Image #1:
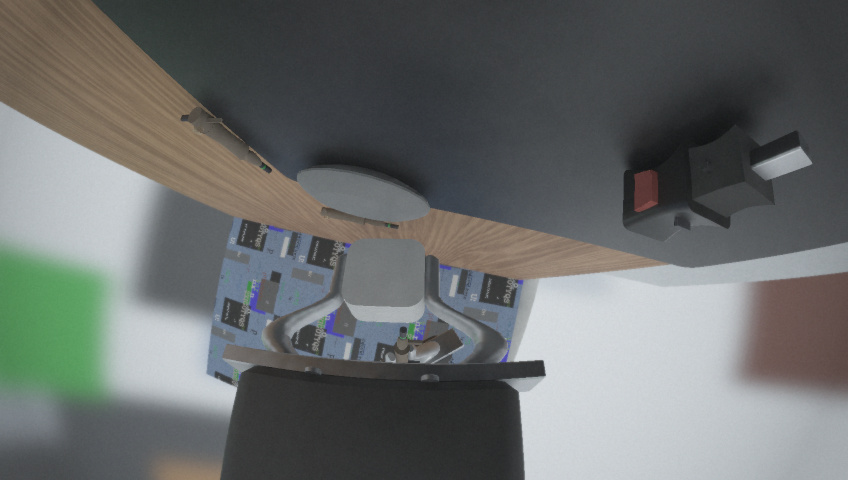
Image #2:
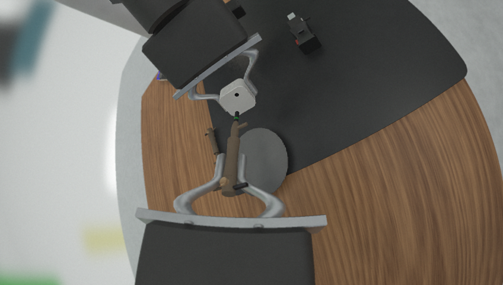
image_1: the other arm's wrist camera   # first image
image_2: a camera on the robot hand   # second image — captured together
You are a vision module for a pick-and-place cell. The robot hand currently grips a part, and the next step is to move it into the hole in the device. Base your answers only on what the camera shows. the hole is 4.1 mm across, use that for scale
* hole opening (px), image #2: [236, 94]
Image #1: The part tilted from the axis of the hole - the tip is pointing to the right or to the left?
right
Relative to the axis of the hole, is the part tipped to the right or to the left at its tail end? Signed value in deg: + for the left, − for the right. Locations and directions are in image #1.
6
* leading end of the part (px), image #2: [237, 112]
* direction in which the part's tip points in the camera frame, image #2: [0.02, -0.75, 0.67]
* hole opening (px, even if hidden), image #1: [398, 306]
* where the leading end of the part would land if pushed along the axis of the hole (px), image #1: [398, 306]
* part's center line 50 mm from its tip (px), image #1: [401, 355]
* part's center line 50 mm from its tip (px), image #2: [231, 163]
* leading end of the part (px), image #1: [403, 329]
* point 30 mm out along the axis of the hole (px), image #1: [403, 331]
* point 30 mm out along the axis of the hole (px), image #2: [237, 114]
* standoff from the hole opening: 28.1 mm
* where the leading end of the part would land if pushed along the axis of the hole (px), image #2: [236, 94]
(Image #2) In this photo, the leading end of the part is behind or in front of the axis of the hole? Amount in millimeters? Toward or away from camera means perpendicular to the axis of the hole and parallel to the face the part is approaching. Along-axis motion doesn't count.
0.0 mm
